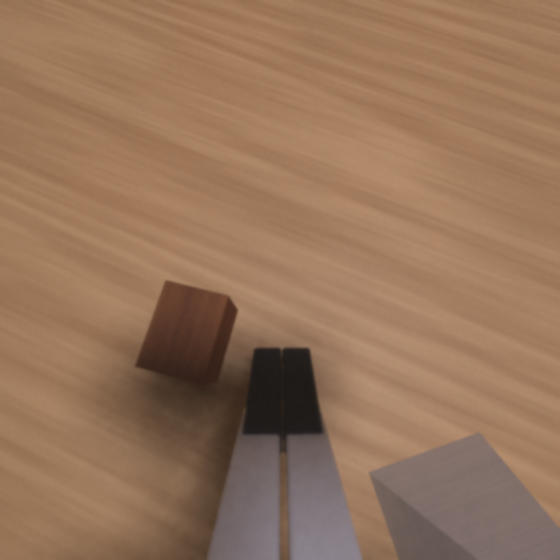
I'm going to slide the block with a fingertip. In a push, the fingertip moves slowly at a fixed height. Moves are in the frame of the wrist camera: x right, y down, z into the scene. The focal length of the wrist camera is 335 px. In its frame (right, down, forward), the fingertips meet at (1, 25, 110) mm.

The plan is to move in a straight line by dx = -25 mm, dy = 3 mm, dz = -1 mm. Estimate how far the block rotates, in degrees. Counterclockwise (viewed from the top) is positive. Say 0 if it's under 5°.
-35
